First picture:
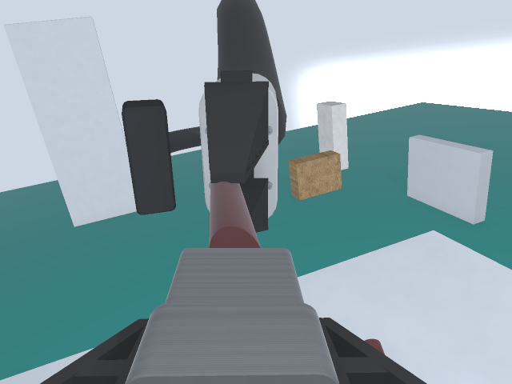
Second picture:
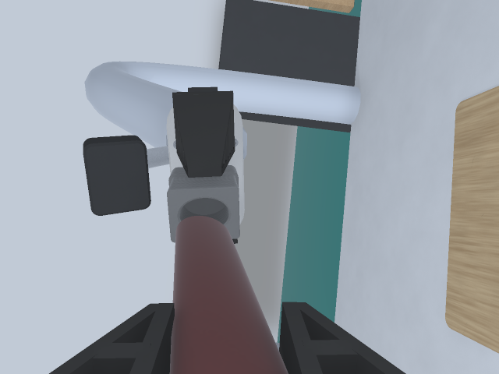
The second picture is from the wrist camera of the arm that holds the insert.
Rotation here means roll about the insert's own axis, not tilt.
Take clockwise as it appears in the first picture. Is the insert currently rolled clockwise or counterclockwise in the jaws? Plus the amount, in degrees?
22 deg counterclockwise
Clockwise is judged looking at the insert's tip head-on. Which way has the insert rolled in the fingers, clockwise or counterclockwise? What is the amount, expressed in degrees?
22 deg counterclockwise
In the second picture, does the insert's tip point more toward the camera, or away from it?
away
